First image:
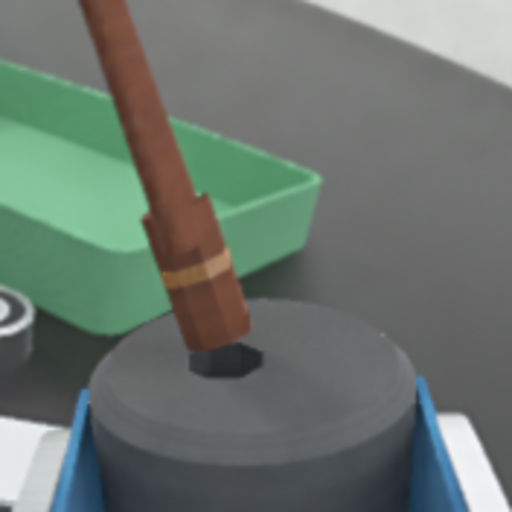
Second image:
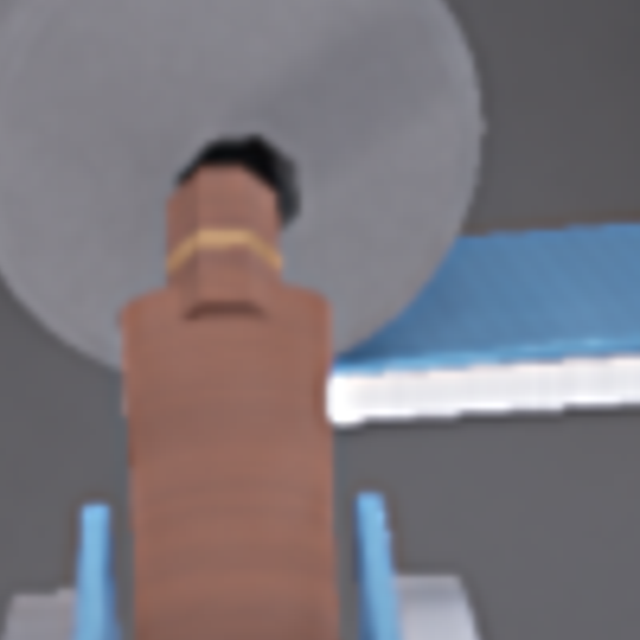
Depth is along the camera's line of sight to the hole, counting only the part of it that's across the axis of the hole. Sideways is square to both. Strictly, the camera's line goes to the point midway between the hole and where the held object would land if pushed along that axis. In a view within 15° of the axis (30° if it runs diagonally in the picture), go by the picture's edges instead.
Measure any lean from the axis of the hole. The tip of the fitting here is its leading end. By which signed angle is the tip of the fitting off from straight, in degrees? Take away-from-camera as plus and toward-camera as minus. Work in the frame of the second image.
-12°
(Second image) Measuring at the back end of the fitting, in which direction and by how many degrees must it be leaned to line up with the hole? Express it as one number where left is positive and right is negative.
-13°
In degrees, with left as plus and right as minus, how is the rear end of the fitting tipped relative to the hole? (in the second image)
+13°
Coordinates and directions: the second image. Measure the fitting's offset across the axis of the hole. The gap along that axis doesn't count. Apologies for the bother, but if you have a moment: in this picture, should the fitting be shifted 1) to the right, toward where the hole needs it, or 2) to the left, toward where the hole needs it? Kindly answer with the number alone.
1
